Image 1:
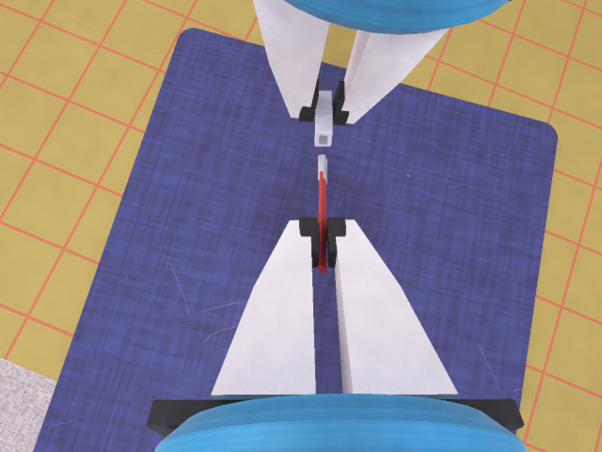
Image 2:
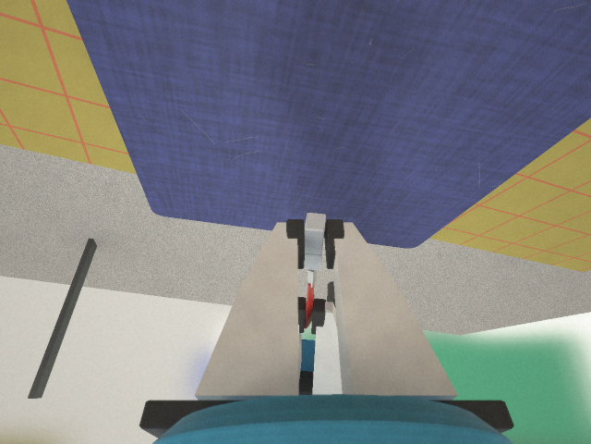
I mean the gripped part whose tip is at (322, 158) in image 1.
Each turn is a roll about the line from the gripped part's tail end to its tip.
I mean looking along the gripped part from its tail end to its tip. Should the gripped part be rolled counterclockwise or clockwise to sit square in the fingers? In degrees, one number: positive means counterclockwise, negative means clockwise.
-17.0
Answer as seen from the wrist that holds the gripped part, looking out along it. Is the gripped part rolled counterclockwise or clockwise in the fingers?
counterclockwise
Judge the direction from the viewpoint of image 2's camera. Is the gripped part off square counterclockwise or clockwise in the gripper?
clockwise
